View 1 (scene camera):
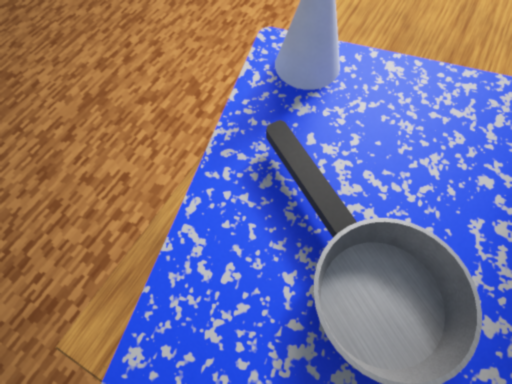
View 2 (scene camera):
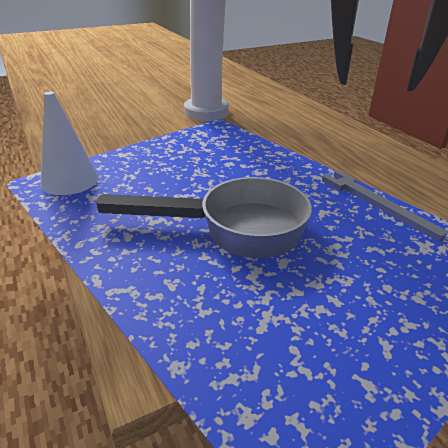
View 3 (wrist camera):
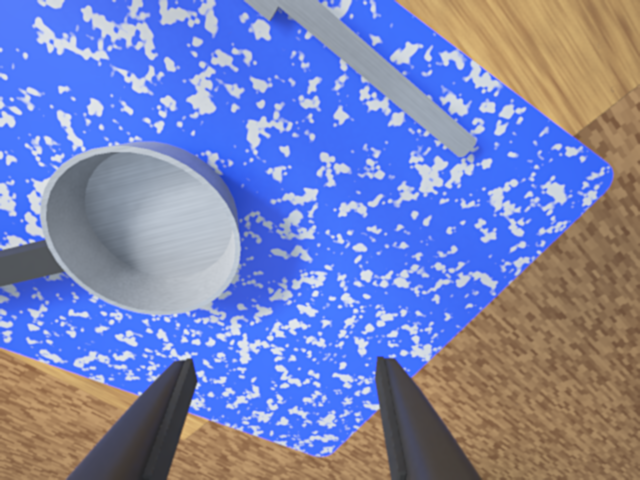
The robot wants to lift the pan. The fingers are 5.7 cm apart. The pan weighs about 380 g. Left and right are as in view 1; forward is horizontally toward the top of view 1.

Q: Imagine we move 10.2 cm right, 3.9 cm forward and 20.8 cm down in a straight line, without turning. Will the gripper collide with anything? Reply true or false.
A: true
